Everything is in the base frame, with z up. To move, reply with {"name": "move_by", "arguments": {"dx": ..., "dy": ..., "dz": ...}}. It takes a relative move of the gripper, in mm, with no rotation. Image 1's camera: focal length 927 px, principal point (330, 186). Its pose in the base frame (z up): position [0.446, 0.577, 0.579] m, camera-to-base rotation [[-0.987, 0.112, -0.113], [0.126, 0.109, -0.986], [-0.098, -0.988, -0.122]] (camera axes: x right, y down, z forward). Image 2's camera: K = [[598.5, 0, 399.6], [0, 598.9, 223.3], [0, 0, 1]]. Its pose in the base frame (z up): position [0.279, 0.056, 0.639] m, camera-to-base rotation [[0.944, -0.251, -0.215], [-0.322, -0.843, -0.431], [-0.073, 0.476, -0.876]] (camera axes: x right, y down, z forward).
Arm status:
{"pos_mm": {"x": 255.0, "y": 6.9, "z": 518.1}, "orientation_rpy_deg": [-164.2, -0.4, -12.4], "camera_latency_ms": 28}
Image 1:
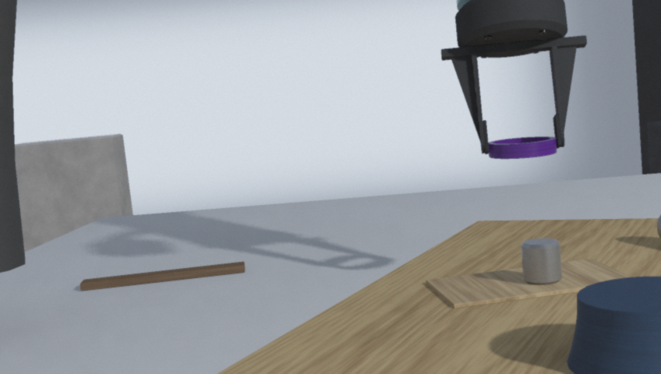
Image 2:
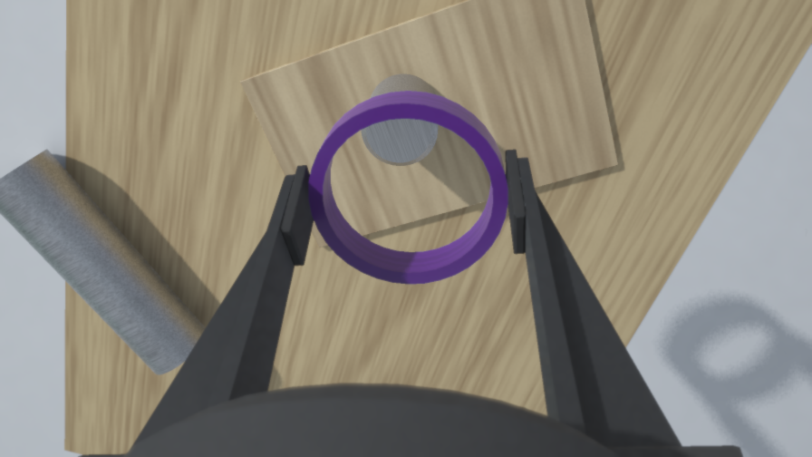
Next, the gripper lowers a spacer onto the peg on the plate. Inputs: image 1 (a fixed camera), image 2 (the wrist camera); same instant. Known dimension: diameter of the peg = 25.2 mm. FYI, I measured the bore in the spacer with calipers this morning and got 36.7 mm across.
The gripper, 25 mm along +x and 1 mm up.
{"name": "move_by", "arguments": {"dx": 25.0, "dy": 0.0, "dz": 1.0}}
